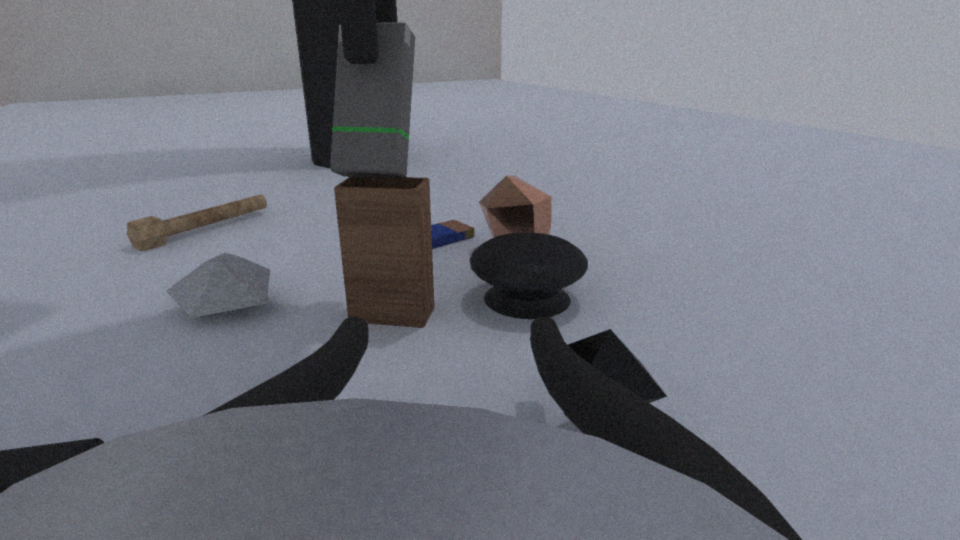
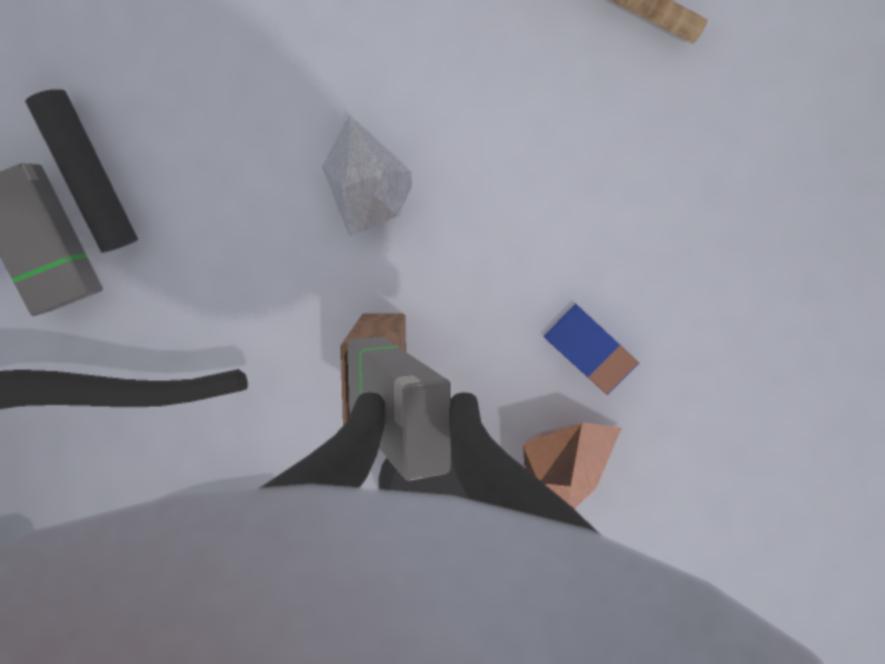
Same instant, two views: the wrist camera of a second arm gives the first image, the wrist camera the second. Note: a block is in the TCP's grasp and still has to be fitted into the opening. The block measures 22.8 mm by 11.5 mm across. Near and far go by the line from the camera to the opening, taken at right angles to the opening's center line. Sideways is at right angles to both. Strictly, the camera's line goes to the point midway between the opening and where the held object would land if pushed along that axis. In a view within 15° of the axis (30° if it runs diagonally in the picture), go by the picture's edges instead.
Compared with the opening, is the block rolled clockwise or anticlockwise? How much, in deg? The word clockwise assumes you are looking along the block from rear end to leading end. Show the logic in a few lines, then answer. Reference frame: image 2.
Across its leading end, its midline runs from (350, 378) to (384, 374)
Matched to the opening, that would run from (350, 378) to (384, 374)
So it's rolled about 0°
So: 0°
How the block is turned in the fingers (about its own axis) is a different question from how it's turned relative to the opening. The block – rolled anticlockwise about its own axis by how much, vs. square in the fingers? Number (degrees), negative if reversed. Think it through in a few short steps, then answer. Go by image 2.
Across its leading end, its midline runs from (350, 378) to (384, 374)
Square in the fingers, that would run from (350, 378) to (384, 374)
So it's rolled about 0°
So: 0
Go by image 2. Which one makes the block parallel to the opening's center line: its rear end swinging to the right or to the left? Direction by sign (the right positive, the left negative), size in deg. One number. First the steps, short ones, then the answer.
Leading end at (367, 376)
30 mm back along its center line: (402, 407)
If it were straight, that would be at (353, 410)
The difference has a component of 44.6 px to the right
At about 4.07 px/mm, that's 44.6 / 4.07 = 11.0 mm
Its rear end leans asin(11.0 / 30) = 22° that way, so its leading end points to the left
So: -22
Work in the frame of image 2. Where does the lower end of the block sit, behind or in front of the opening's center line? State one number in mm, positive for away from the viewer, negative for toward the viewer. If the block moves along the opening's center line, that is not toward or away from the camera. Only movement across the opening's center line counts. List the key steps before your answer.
Image 2: leading end at (367, 376), opening at (369, 388)
Image 1: leading end at (368, 175), opening at (382, 182)
Let g be the gap along the axis, d the offset away from image 2's camera, and s the offset to the right in image 2
s ≈ -1.9 mm
In image 2 it looks -3.2 mm out along the axis: 0.31 g + 0.95 d + 0.01 s = -3.2
In image 1 it looks 2.5 mm out along the axis: 0.97 g - 0.16 d + 0.18 s = 2.5
Solving: g = 2.3 mm, d = -4.1 mm
So: -4.1
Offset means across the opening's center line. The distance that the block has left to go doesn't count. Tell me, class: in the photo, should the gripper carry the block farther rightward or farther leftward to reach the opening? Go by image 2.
It should carry it farther rightward.
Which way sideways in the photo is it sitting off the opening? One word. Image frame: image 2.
left
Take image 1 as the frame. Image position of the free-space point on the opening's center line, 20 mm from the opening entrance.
(378, 119)
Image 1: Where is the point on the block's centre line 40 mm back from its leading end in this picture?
(376, 52)
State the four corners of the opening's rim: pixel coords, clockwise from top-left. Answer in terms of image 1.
(337, 186), (353, 175), (425, 178), (414, 189)
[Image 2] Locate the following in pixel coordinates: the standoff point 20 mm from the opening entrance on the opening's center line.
(360, 411)
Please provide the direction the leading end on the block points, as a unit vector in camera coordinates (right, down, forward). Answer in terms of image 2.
[-0.39, -0.20, 0.90]
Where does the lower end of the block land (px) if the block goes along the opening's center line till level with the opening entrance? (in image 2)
(368, 374)
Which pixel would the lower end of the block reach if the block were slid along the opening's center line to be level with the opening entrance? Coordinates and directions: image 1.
(369, 181)
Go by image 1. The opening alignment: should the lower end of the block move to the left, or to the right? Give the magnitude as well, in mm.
right, 4.3 mm
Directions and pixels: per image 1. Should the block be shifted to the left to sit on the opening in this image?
No
